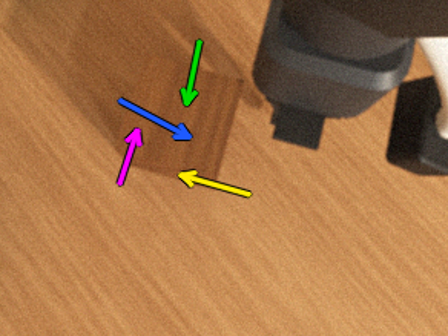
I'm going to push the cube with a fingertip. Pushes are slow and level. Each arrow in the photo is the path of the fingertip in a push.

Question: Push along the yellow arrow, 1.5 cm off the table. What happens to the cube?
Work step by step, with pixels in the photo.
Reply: The push goes from (249, 194) to (181, 175).
In the photo, it goes mostly left.
The center of mass is at (182, 126). Projected to the push's height, it's at (183, 132).
The push's line passes below the center of mass.
Pushing left, below the center of mass, turns it clockwise.
Answer: It slides, and turns clockwise by about 25° (seen from above).
